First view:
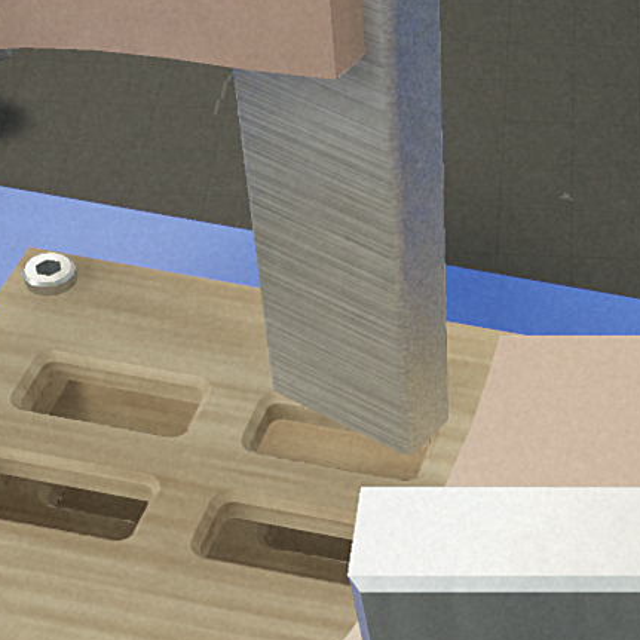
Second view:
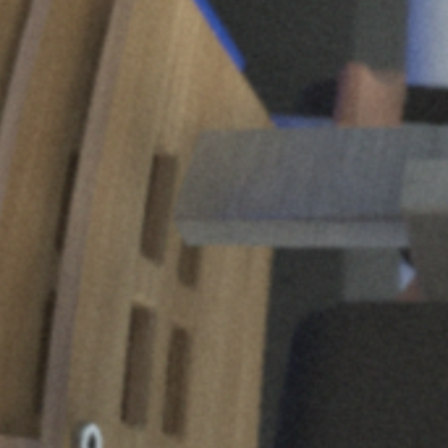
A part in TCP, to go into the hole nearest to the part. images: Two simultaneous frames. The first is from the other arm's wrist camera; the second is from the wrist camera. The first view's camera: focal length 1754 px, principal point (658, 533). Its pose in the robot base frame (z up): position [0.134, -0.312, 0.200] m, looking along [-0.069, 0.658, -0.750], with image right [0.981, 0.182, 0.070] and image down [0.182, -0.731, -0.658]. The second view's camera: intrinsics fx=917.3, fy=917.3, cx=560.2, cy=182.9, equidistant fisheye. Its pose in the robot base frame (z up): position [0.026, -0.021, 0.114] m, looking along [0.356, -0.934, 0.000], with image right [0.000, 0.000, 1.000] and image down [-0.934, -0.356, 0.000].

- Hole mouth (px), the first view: (341, 435)
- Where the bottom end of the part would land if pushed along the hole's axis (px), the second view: (161, 186)
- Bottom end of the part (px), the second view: (194, 186)
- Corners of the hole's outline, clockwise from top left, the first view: (269, 395), (434, 425), (414, 477), (245, 445)
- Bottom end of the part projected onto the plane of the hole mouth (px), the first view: (363, 439)

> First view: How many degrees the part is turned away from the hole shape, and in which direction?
20° clockwise

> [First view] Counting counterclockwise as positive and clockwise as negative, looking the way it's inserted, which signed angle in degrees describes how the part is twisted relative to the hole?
-20°
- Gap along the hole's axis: 7 mm
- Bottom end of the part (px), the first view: (360, 401)
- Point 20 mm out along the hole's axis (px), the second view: (261, 201)

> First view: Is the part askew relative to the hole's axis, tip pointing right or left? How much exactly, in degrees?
0 degrees
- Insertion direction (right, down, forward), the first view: [-0.07, 0.66, 0.75]
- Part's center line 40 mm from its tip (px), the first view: (339, 125)
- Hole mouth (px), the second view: (159, 200)
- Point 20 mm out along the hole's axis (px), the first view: (329, 314)

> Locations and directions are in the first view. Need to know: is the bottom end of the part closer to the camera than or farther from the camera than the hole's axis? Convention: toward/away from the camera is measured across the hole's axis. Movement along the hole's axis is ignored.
Closer

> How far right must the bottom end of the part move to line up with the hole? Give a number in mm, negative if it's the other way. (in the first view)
-3

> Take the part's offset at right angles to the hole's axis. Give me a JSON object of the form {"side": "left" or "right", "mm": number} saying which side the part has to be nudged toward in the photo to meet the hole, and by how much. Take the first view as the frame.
{"side": "left", "mm": 3}
